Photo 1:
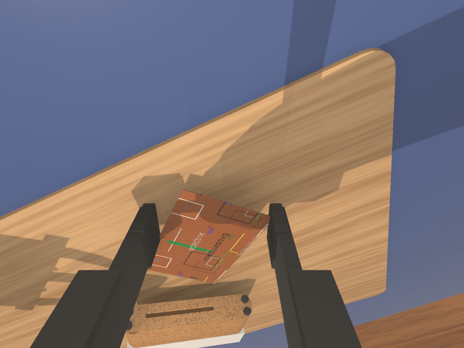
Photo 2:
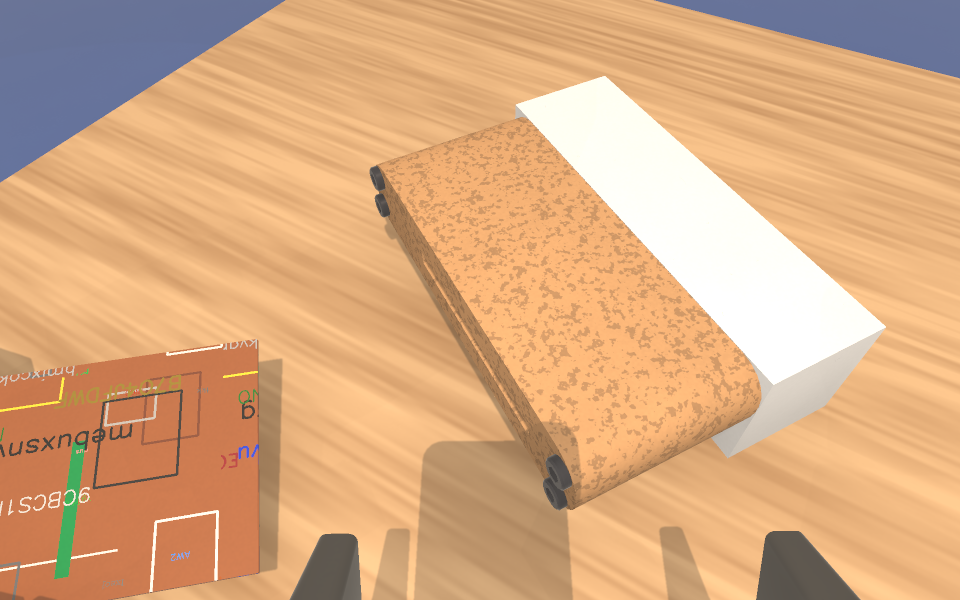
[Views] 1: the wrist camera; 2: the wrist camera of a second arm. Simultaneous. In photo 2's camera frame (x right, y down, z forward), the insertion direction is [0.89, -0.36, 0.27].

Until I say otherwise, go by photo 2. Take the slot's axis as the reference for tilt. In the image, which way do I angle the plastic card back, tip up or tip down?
Tip up
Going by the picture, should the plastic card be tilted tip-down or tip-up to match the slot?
tip-up
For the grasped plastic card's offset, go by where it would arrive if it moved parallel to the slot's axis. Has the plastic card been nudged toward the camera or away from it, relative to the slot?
Away from it
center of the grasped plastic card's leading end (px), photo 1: [180, 276]
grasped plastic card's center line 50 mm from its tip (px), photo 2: [25, 483]
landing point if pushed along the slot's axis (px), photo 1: [179, 303]
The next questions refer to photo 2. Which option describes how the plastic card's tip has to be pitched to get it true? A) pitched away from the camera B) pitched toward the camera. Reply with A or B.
A
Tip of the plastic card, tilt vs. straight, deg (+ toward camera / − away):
9°
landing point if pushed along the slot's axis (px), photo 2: [472, 354]
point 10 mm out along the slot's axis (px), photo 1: [181, 307]
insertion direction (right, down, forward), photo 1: [-0.15, 0.71, 0.69]
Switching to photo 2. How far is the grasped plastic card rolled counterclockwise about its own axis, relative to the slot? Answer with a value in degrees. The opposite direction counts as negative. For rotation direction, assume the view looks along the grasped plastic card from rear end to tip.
-9
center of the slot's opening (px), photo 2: [470, 335]
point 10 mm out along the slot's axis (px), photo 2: [432, 351]
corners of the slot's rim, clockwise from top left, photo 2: [422, 255], [528, 426], [527, 433], [423, 262]
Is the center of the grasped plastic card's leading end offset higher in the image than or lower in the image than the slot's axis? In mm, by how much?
lower, 4 mm
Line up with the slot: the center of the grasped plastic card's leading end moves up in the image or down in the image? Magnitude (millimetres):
up, 4 mm
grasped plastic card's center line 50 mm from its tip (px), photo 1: [206, 239]
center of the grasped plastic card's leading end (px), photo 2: [258, 445]
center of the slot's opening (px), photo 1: [180, 311]
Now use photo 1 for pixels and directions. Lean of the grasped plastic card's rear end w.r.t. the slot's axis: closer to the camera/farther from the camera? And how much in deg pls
farther, 1 degree
